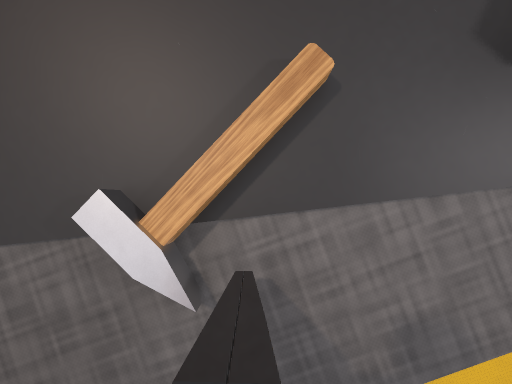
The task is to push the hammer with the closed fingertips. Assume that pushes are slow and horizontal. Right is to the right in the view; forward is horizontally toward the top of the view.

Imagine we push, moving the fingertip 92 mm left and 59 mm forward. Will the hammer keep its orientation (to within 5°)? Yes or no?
Yes
